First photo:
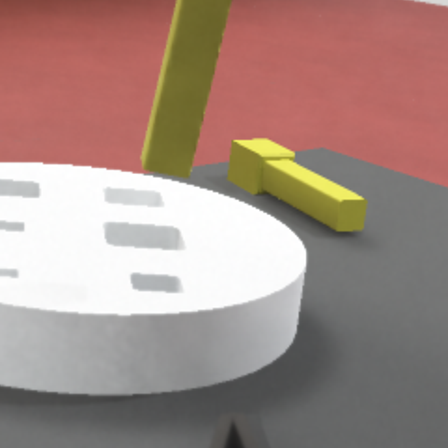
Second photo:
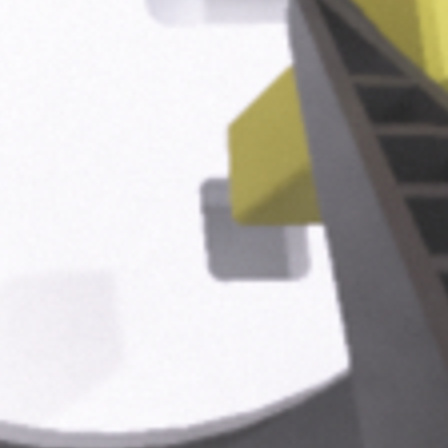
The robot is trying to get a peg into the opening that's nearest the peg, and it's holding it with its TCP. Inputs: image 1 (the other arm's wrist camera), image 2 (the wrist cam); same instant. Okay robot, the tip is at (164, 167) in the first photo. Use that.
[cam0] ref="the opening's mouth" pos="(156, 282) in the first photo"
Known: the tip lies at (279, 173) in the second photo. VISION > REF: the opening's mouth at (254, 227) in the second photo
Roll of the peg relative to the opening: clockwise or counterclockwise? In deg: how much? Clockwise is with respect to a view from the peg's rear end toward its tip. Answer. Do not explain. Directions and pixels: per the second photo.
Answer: 1° clockwise
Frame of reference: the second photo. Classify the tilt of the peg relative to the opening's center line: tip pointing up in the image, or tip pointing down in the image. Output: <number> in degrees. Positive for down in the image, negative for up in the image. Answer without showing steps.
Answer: -3
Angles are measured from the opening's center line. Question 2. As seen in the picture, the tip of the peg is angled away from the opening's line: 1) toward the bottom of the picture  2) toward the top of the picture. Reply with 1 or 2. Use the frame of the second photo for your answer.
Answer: 2
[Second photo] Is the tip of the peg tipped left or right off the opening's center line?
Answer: Left
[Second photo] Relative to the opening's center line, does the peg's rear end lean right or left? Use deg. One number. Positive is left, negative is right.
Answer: -6
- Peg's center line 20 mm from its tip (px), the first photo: (182, 92)
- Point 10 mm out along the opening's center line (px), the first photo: (160, 246)
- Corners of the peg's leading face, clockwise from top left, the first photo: (140, 155), (185, 164), (189, 179), (143, 170)
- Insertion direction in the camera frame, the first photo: [-0.11, 0.96, 0.25]
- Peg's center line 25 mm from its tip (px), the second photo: (340, 126)
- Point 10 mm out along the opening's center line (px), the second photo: (264, 210)
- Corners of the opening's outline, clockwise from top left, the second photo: (197, 176), (300, 173), (314, 280), (208, 283)
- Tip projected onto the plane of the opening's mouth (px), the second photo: (245, 230)
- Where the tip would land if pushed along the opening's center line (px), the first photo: (151, 283)
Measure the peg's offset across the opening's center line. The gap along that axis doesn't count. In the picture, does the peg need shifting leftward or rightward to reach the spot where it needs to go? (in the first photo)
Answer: It needs shifting rightward.
